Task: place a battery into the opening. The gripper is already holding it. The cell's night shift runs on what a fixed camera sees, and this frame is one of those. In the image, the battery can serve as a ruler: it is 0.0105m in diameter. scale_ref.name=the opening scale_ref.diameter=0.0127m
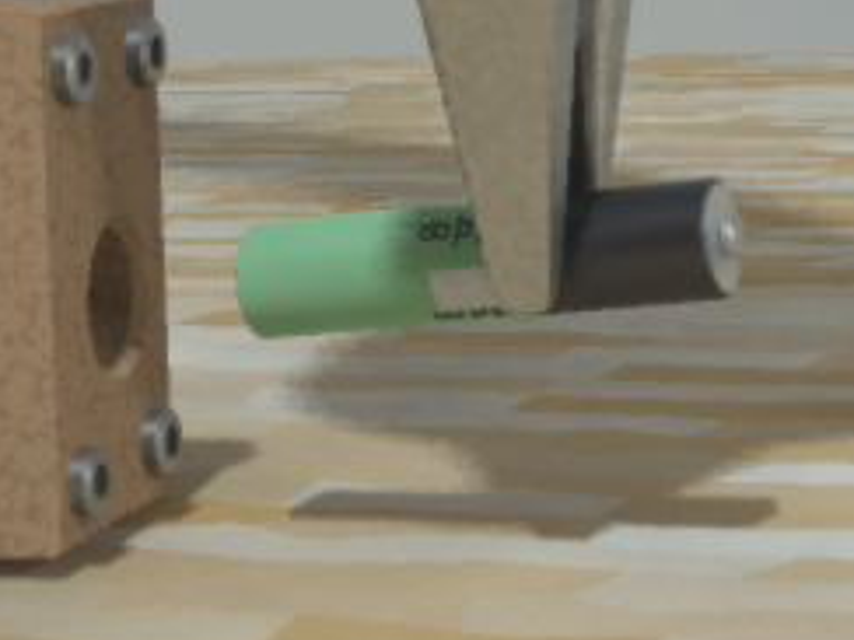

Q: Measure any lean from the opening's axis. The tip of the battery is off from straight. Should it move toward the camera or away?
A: toward
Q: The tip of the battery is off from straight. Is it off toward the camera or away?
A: away
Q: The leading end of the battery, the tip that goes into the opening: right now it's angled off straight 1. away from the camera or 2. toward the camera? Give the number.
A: 1
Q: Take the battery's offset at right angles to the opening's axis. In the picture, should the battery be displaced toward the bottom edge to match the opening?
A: Yes
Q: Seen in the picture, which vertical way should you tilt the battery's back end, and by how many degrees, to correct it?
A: Down, 4.6°
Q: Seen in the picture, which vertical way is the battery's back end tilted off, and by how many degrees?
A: Up, 4.6°
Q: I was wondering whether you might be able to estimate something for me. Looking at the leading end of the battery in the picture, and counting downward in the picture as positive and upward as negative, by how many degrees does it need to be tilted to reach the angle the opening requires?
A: -4.6°
